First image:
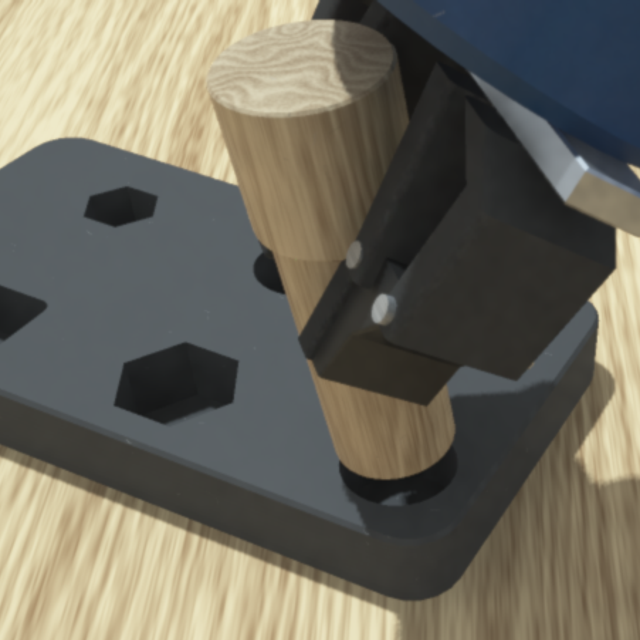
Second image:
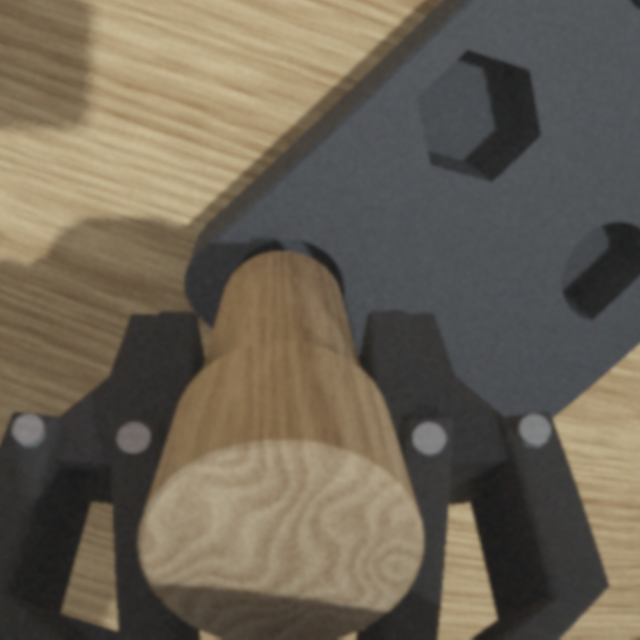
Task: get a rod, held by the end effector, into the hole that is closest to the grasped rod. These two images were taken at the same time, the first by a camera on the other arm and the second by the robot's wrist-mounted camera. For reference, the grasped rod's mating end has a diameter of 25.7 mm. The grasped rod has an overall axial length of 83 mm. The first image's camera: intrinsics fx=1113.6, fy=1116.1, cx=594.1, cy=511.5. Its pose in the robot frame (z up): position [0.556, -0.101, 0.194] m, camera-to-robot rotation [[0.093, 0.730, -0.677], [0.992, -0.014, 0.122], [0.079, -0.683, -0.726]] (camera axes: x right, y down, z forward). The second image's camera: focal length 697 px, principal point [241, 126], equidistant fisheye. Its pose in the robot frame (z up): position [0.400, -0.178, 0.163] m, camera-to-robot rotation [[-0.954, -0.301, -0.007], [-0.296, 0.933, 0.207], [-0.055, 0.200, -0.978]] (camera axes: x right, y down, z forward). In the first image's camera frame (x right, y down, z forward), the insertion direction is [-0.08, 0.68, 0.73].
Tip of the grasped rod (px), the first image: [394, 434]
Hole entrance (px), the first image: [398, 462]
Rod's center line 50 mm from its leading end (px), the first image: [345, 238]
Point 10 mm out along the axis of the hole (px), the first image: [396, 429]
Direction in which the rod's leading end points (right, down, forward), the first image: [0.04, 0.65, 0.76]
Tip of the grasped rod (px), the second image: [281, 308]
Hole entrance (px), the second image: [287, 292]
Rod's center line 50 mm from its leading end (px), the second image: [281, 418]
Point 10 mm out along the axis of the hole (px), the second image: [288, 312]
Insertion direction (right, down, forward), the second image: [0.06, -0.20, 0.98]
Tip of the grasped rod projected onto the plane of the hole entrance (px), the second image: [281, 289]
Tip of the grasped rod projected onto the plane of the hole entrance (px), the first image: [397, 467]

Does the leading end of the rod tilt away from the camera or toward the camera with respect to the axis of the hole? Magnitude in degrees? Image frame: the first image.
Away, 2°

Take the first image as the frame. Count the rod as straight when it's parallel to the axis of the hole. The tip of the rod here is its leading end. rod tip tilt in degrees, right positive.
7

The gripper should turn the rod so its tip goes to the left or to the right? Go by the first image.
So the tip goes to the left.

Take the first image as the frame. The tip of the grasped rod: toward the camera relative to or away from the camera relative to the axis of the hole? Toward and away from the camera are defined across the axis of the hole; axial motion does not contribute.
Toward

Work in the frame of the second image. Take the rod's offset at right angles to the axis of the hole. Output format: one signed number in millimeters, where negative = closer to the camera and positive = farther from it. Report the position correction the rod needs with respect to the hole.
0.8

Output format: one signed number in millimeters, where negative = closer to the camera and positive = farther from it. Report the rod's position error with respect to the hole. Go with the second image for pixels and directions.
-0.8
